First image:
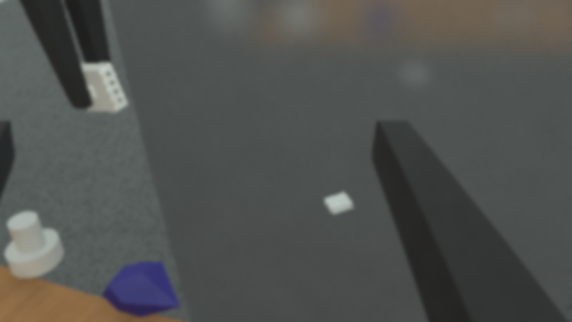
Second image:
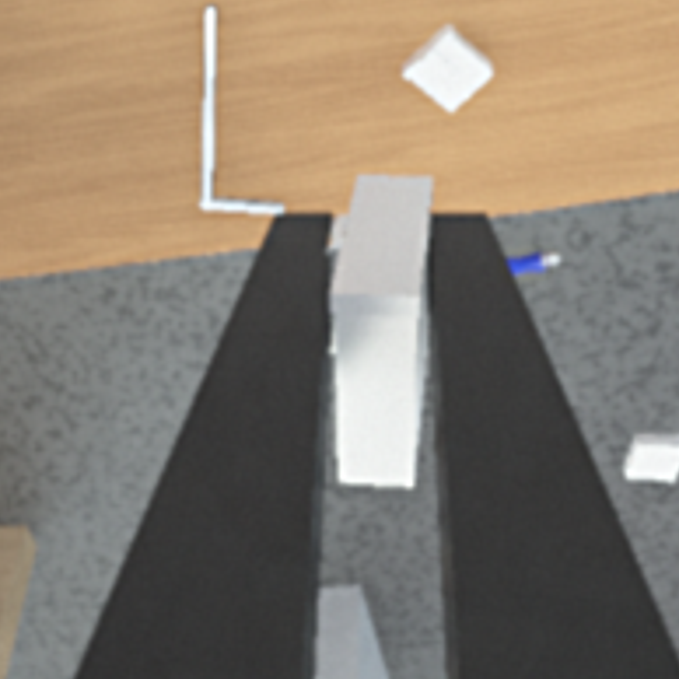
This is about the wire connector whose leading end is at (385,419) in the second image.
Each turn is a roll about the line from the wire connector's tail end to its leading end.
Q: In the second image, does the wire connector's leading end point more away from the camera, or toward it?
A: Away
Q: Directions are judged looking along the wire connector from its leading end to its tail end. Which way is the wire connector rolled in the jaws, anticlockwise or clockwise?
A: Anticlockwise
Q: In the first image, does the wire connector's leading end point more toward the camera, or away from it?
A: Toward
